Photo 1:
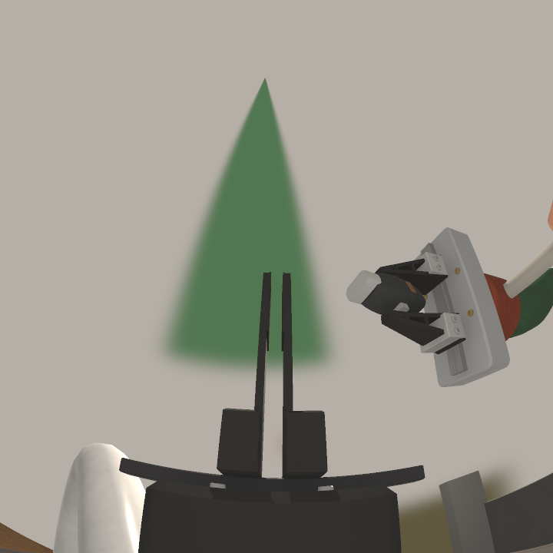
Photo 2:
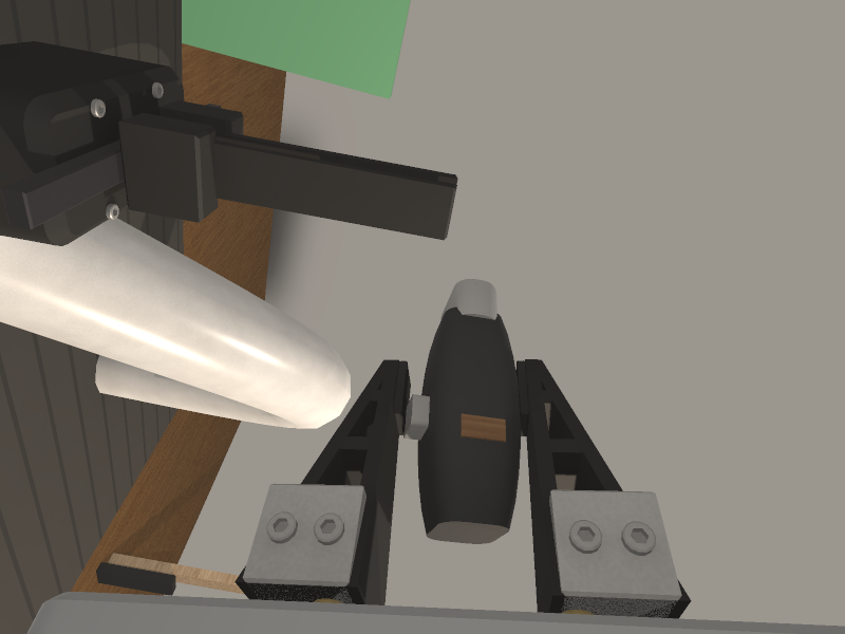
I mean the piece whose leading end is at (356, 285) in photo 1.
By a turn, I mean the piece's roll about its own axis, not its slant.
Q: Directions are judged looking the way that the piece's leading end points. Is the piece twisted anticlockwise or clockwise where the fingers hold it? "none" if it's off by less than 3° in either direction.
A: clockwise
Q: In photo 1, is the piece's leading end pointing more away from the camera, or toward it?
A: toward
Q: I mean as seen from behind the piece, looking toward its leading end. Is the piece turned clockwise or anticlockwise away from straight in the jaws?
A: clockwise
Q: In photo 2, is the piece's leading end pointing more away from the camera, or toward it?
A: away
